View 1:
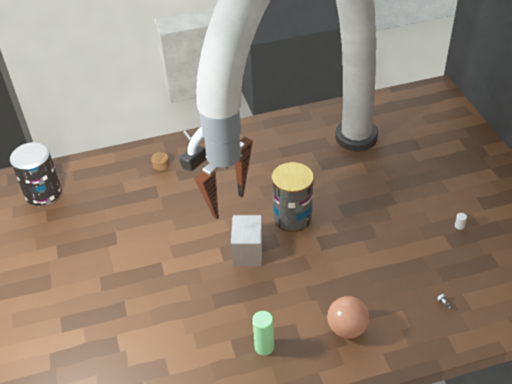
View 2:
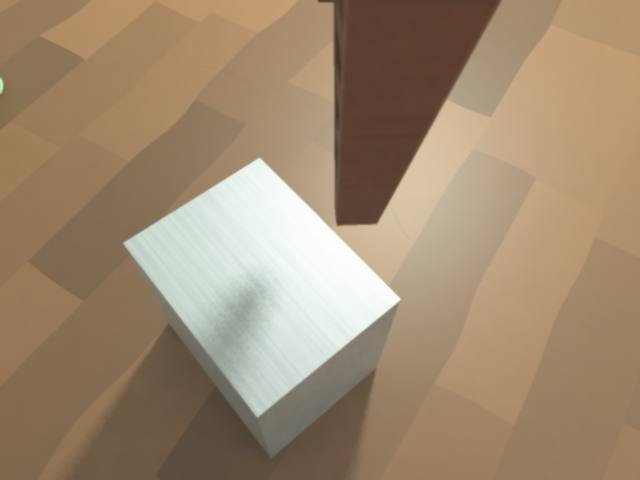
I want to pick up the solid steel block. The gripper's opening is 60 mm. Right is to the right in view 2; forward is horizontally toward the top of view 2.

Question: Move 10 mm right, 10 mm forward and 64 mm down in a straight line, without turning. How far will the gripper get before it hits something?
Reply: About 57 mm
